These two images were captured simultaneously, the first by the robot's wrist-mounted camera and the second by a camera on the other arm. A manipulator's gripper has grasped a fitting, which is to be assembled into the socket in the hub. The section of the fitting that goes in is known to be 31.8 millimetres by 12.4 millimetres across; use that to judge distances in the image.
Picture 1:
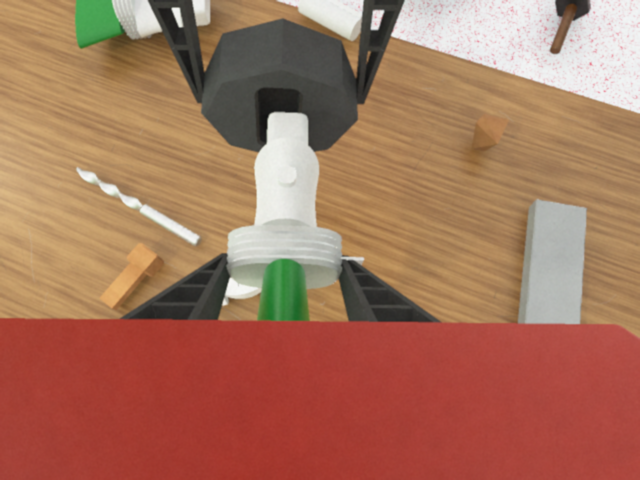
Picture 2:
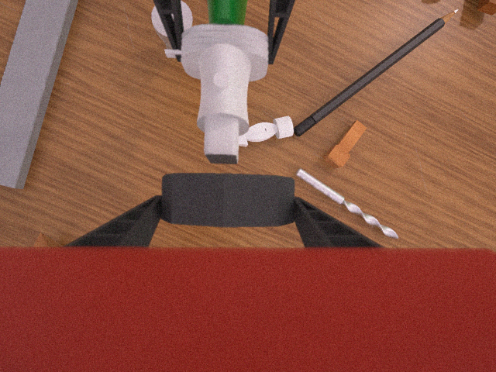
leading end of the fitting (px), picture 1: (287, 137)
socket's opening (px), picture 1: (278, 120)
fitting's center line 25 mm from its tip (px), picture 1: (286, 206)
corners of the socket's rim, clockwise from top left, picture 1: (257, 89), (300, 91), (295, 146), (259, 145)
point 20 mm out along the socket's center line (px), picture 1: (276, 172)
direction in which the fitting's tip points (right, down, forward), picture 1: [0.00, -0.95, 0.31]
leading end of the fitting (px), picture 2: (222, 159)
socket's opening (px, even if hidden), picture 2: (230, 175)
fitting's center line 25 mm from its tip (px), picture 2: (224, 98)
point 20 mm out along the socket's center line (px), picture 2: (231, 126)
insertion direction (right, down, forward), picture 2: [-0.02, 1.00, -0.01]
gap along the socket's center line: 6 mm
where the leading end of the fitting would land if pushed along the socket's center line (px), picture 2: (221, 175)
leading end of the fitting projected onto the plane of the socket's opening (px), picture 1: (288, 121)
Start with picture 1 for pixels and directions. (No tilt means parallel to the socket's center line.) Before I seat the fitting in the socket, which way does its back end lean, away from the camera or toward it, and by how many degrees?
Away from the camera, by 3 degrees.
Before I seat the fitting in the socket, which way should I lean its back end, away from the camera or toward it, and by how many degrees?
Toward the camera, by 3 degrees.
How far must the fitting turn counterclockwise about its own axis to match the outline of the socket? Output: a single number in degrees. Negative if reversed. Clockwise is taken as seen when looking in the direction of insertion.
-1
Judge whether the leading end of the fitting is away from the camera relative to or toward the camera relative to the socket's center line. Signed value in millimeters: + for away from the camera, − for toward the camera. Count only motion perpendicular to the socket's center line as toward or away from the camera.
0
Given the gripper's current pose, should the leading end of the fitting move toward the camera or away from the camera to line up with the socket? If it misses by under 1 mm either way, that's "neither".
neither
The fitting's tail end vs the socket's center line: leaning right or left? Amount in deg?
0°
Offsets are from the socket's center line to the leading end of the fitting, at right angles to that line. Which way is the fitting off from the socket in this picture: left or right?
right
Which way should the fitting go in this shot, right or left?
It should go left.
